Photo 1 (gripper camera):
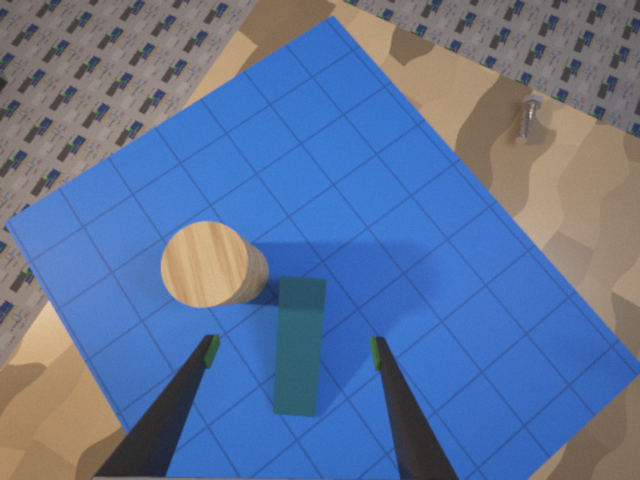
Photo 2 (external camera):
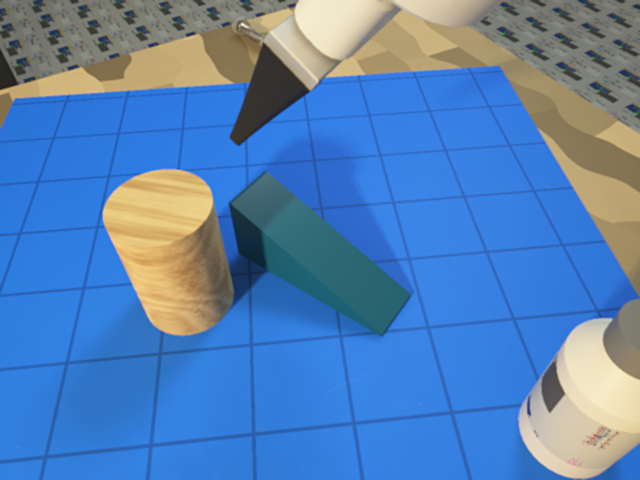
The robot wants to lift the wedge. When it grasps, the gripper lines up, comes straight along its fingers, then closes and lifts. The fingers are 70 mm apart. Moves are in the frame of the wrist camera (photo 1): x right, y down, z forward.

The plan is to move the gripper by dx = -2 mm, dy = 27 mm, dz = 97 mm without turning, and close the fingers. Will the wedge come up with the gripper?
Yes

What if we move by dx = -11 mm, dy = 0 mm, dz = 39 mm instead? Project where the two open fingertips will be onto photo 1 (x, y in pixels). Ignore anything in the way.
(223, 316) and (341, 318)

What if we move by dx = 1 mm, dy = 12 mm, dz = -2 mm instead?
(221, 365) and (373, 367)

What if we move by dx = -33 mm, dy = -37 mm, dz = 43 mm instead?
(190, 255) and (305, 256)
